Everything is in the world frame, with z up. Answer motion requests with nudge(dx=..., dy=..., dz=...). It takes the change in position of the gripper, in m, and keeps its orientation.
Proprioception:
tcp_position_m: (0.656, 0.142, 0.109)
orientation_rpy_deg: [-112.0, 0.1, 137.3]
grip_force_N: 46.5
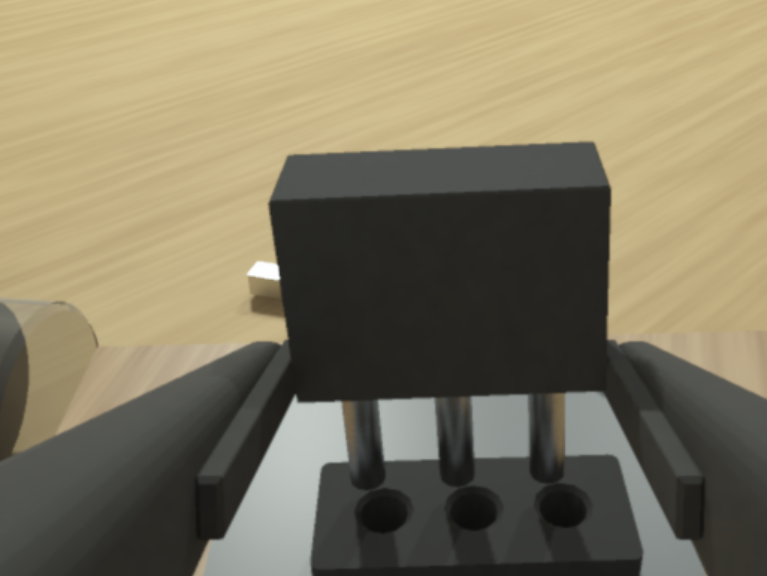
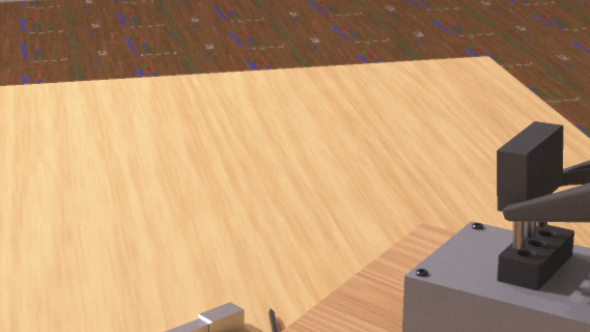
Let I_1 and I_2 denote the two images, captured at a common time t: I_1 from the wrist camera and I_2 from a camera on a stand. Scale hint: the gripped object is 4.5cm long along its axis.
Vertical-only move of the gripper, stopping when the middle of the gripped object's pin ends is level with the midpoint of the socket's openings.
nudge(dx=0.000, dy=0.000, dz=-0.004)

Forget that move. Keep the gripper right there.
nudge(dx=0.000, dy=0.000, dz=0.000)
